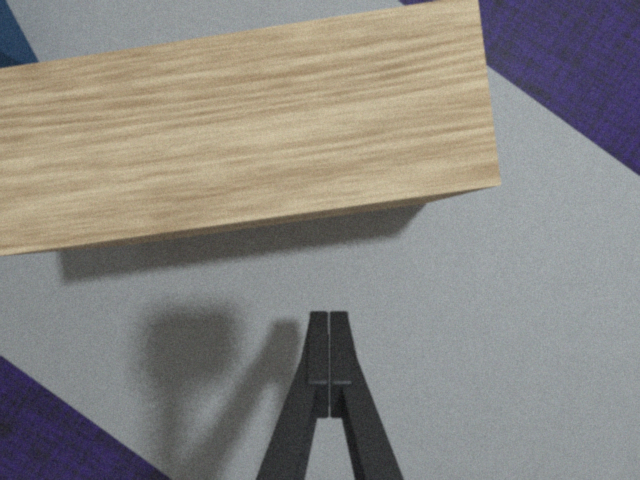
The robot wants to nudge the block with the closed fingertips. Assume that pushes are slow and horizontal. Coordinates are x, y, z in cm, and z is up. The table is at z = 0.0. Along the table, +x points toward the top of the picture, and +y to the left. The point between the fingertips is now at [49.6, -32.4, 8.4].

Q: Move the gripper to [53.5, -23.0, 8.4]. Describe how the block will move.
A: It slides, and turns clockwise by about 10° (seen from above).

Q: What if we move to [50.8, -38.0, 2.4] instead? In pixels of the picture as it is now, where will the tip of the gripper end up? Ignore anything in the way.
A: [445, 272]

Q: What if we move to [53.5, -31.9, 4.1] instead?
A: [319, 214]

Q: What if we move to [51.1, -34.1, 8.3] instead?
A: [381, 284]
